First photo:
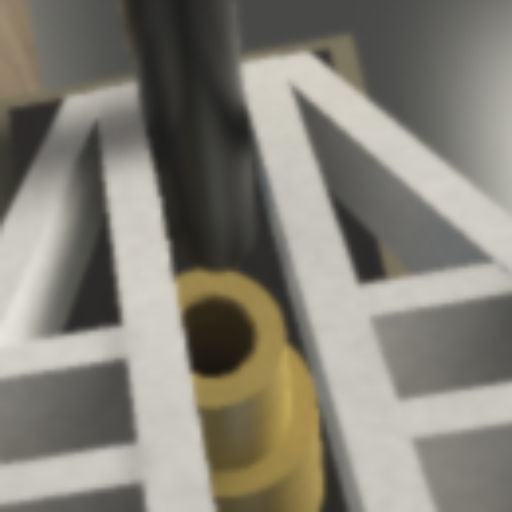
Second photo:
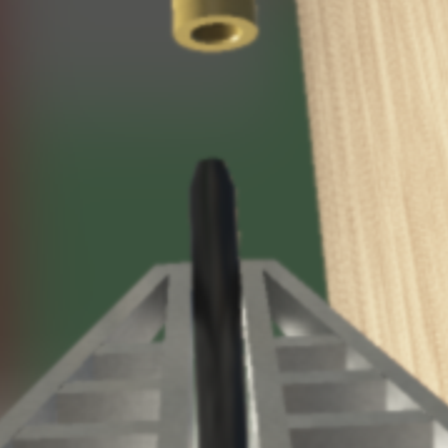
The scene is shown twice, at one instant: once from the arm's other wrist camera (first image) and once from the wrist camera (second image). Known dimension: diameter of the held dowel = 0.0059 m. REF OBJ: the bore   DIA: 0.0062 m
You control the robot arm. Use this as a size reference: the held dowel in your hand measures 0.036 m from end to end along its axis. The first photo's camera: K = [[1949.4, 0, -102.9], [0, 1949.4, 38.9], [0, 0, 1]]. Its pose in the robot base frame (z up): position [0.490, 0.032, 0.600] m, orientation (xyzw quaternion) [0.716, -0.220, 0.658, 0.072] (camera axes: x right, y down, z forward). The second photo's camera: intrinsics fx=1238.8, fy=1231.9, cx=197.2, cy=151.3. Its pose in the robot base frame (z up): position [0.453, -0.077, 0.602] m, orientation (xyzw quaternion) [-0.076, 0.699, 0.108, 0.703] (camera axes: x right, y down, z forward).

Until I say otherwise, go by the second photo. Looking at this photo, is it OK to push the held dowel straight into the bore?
No. Shift the held dowel 1 mm to the right and 2 mm away from the viewer. Then slide it straight in.
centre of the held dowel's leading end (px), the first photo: (216, 248)
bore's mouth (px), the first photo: (210, 336)
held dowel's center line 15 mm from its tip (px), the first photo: (199, 141)
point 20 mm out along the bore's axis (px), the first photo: (189, 220)
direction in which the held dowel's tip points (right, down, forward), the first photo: [0.20, 0.51, 0.84]
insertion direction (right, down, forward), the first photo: [0.20, 0.51, 0.84]
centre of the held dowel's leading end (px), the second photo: (211, 163)
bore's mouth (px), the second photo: (215, 33)
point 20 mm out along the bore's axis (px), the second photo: (222, 178)
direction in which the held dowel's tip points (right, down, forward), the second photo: [-0.04, -0.94, 0.33]
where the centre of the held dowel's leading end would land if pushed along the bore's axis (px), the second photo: (205, 29)
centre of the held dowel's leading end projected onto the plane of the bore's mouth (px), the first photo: (232, 353)
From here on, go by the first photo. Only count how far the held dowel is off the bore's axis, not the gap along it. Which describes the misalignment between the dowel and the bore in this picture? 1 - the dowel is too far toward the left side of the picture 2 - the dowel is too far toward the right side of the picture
2
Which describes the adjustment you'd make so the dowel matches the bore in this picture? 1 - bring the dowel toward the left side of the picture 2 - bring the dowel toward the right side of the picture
1
